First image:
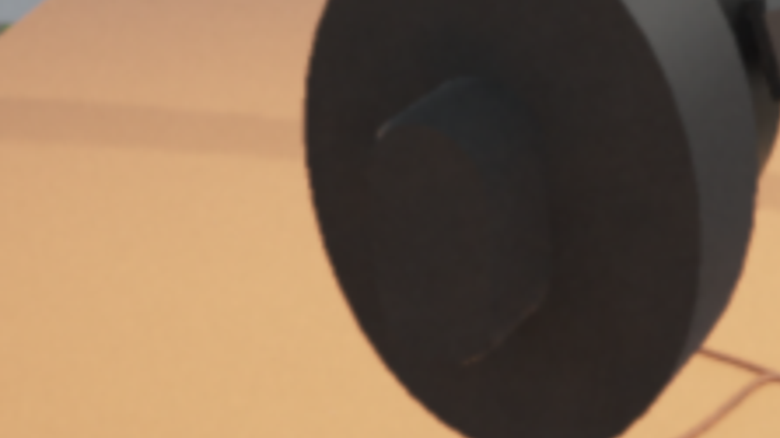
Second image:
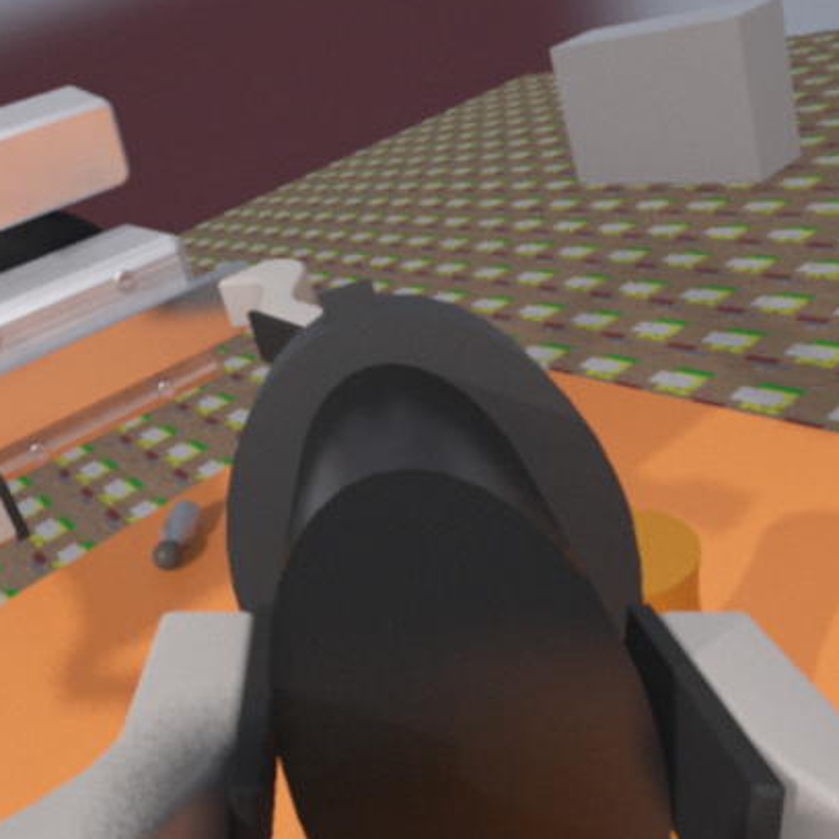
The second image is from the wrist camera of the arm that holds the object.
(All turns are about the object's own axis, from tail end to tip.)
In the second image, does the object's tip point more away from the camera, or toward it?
away

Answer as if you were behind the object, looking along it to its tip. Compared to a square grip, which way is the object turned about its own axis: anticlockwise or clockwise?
anticlockwise

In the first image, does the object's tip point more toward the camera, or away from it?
toward

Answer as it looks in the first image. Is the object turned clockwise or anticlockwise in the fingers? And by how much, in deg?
18° clockwise
